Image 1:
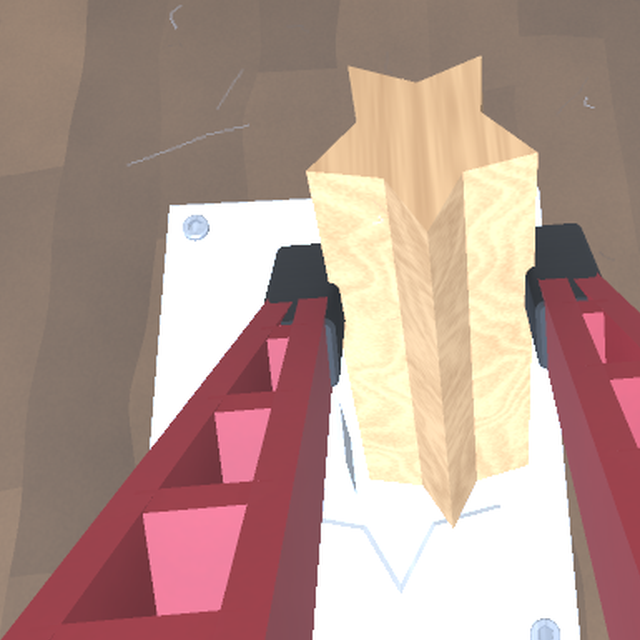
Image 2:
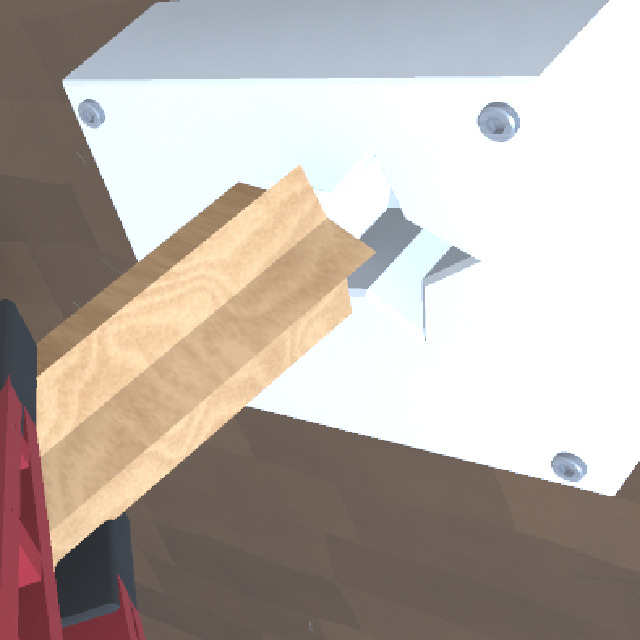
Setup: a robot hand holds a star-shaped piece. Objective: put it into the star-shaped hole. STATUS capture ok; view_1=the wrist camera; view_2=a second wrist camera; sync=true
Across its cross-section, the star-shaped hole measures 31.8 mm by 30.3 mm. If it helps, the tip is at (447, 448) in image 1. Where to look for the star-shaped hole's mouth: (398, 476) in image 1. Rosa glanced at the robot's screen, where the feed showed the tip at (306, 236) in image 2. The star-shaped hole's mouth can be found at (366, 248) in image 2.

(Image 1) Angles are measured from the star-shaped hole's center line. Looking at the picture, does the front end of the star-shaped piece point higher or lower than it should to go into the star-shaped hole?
lower
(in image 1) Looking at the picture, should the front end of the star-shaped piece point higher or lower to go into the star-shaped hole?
higher
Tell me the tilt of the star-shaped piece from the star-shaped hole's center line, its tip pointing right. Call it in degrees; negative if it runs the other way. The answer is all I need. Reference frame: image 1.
1
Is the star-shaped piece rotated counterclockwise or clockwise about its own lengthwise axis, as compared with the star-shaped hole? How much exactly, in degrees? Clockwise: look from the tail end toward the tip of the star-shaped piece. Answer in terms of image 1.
2° counterclockwise
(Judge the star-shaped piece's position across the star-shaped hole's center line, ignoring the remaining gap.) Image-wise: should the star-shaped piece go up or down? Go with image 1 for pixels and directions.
Down
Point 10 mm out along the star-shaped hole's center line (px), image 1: (394, 460)
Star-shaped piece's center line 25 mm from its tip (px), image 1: (440, 374)
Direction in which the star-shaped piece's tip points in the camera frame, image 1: [0.03, 0.65, 0.76]
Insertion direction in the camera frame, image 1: [0.01, 0.52, 0.85]
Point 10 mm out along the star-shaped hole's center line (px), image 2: (328, 288)
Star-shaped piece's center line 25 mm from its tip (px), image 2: (182, 340)
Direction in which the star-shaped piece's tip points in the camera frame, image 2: [0.74, -0.62, 0.26]
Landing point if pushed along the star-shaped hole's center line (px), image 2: (342, 199)
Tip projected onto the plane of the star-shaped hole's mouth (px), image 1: (448, 463)
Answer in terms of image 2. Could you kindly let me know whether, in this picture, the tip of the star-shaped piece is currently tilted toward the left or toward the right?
The tip is tilted toward the right.
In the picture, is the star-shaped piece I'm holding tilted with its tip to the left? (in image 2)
No
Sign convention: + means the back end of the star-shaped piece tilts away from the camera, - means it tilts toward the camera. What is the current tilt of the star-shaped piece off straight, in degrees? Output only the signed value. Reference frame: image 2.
+7
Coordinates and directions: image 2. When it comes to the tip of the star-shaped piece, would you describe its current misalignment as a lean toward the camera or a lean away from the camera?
Toward
